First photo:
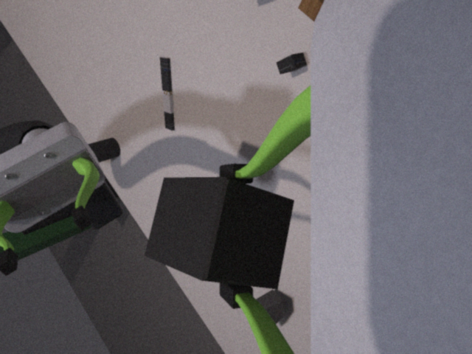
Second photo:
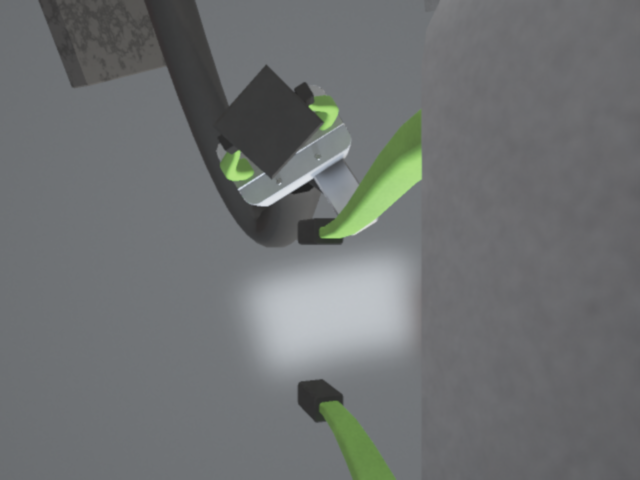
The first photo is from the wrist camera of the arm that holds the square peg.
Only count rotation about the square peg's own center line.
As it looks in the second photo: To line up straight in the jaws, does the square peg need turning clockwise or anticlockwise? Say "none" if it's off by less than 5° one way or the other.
Clockwise

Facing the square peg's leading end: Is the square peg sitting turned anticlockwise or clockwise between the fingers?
Anticlockwise

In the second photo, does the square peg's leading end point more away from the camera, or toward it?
Toward
